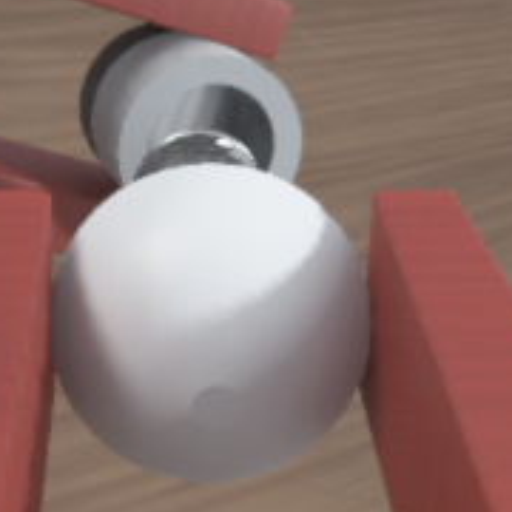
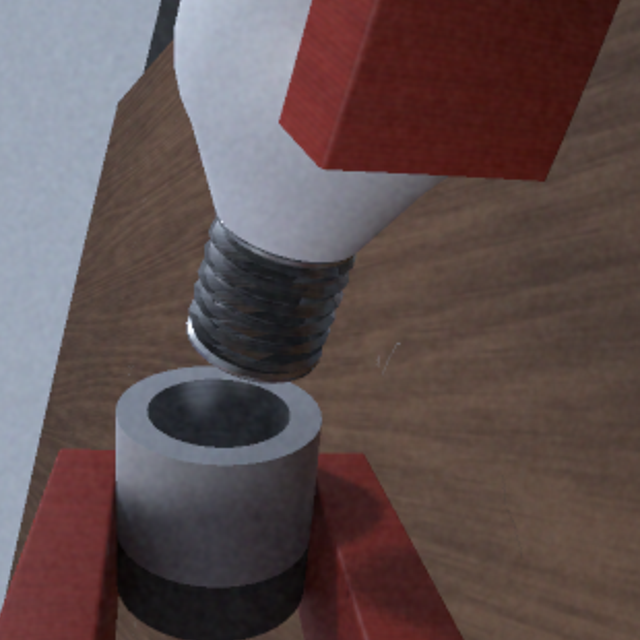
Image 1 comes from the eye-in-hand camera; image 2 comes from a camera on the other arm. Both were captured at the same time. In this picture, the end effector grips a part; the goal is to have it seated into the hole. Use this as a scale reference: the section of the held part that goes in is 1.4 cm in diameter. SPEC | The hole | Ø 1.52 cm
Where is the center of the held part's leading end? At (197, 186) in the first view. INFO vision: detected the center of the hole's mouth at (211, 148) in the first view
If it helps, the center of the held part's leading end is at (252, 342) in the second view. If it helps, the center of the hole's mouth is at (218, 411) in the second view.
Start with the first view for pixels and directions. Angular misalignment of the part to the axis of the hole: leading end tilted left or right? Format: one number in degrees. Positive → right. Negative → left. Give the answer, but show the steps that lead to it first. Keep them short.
Leading end at (197, 186)
30 mm back along its center line: (209, 318)
If it were straight, that would be at (291, 280)
The difference has a component of 78.3 px left
At about 10.97 px/mm, that's 78.3 / 10.97 = 7.1 mm
Its tail end leans asin(7.1 / 30) = 14° that way, so its leading end points right
Answer: 14
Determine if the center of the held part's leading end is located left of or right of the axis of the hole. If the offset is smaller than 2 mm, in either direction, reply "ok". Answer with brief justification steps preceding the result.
Leading end at (197, 186), hole at (211, 148)
Gap along the axis ≈ 9.7 mm
Pushed straight in, it lands at (174, 162)
Its miss has a component of 37.4 px left
Scale that way ≈ 8.49 px/mm
Offset = 37.4 / 8.49 = 4.4 mm
Answer: left
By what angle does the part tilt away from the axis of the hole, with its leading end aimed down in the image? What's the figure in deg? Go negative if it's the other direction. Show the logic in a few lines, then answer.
Leading end at (197, 186)
30 mm back along its center line: (209, 318)
If it were straight, that would be at (291, 280)
The difference has a component of 34.4 px down in the image
At about 10.58 px/mm, that's 34.4 / 10.58 = 3.3 mm
Its tail end leans asin(3.3 / 30) = 6° that way, so its leading end points up in the image
Answer: -6
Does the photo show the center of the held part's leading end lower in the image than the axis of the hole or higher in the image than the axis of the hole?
lower
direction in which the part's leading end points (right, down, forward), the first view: [0.00, -0.23, 0.97]
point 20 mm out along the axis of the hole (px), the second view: (226, 231)
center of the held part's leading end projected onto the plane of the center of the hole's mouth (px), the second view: (247, 428)
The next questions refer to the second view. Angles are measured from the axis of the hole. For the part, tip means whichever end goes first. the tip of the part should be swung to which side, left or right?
right
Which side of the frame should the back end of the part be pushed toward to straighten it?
Left
